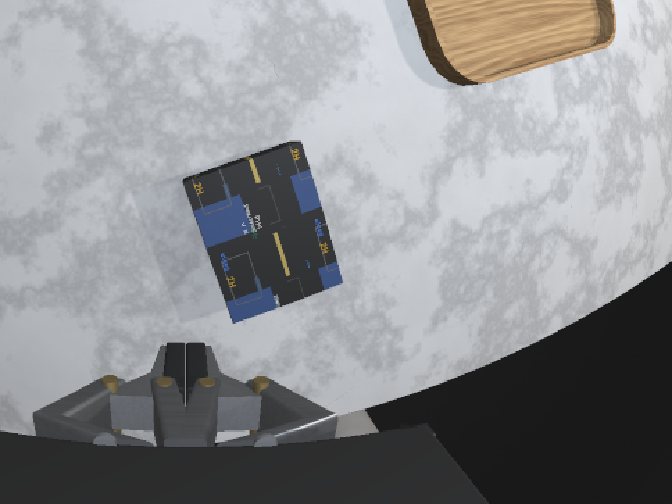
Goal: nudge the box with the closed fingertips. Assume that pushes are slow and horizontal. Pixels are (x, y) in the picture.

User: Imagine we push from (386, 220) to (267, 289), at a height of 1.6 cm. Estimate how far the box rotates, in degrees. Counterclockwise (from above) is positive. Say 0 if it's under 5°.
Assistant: -50

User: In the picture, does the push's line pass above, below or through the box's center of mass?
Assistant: Below it

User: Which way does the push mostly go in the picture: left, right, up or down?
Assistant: left
